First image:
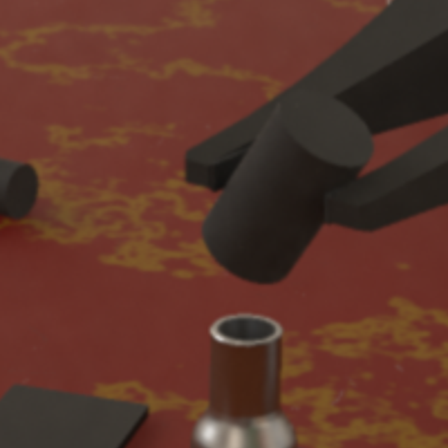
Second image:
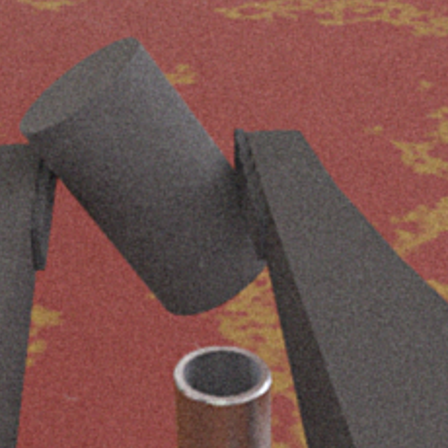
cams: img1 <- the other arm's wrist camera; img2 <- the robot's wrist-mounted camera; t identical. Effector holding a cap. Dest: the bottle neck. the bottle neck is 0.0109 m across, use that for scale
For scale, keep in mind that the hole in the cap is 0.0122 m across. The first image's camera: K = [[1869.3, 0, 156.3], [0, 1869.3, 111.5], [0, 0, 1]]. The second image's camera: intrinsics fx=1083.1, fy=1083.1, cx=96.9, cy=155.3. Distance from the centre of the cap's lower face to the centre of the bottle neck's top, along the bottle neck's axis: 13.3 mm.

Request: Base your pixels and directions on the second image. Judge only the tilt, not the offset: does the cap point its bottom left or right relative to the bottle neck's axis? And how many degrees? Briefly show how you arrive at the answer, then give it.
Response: Bottom at [220, 267]
20 mm back along its center line: [111, 127]
If it were straight, that would be at [216, 93]
The difference has a component of 106.6 px left
At about 9.94 px/mm, that's 106.6 / 9.94 = 10.7 mm
Its top leans asin(10.7 / 20) = 32° that way, so its bottom points right
Final answer: 32° right
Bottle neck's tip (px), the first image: [246, 329]
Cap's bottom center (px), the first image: [246, 247]
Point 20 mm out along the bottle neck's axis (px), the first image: [249, 204]
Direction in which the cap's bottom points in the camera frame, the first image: [-0.41, 0.70, 0.59]
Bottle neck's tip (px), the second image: [221, 372]
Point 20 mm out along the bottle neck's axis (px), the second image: [218, 214]
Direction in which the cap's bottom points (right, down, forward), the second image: [0.59, 0.74, 0.31]
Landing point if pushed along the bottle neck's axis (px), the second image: [222, 370]
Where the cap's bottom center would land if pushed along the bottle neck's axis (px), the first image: [244, 329]
